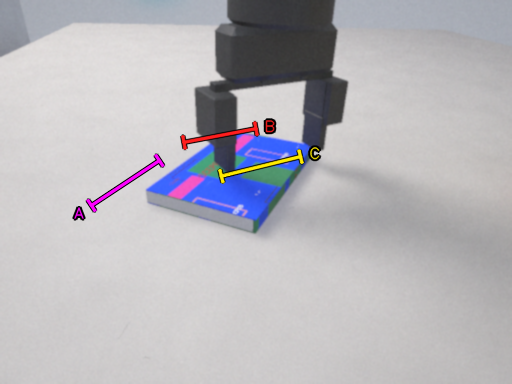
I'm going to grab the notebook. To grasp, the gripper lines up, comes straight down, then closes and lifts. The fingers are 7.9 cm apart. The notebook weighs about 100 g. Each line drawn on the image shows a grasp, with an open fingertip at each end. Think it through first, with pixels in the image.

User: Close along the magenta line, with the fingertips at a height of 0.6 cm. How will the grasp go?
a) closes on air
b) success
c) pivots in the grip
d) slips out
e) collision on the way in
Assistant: Open fingertips: [91, 205] and [159, 160]
Way in: clear.
Between the pads: nothing. They close 1.5 cm to the side of it.
Answer: a
